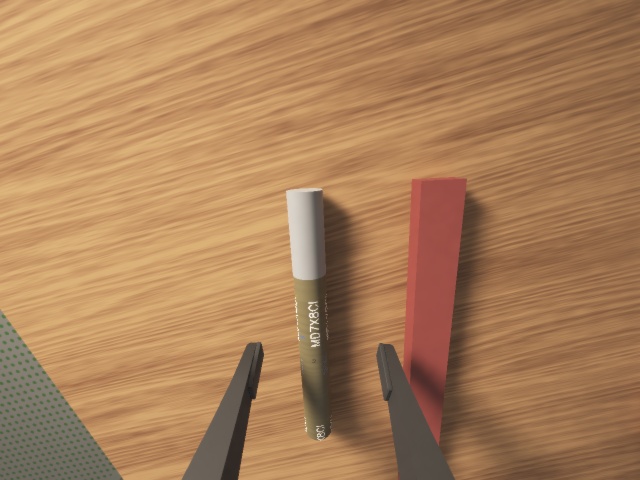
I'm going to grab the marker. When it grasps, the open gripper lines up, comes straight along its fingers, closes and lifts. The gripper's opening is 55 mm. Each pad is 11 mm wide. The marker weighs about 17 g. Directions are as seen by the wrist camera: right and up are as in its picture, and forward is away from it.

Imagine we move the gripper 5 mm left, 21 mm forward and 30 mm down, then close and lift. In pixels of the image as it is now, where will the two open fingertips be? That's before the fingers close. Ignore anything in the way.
[262, 385] and [359, 386]

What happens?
It's held firmly, and lifts cleanly.
